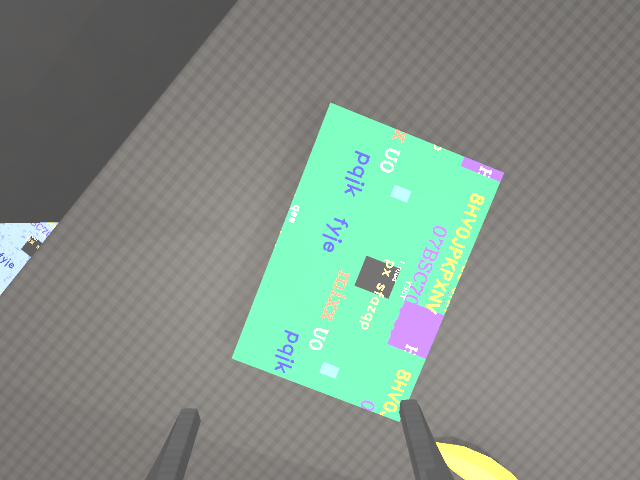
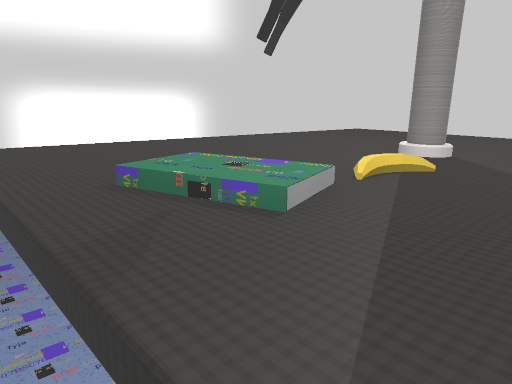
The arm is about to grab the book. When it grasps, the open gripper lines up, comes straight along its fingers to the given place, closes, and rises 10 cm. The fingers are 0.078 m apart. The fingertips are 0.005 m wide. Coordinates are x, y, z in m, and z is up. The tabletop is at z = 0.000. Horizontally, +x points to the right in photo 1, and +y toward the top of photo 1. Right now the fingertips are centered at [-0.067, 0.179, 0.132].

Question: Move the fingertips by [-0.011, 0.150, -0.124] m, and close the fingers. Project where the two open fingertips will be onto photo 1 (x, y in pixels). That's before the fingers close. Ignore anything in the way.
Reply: [238, 116] and [346, 112]

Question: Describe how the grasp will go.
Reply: A finger hits the book on the way in.
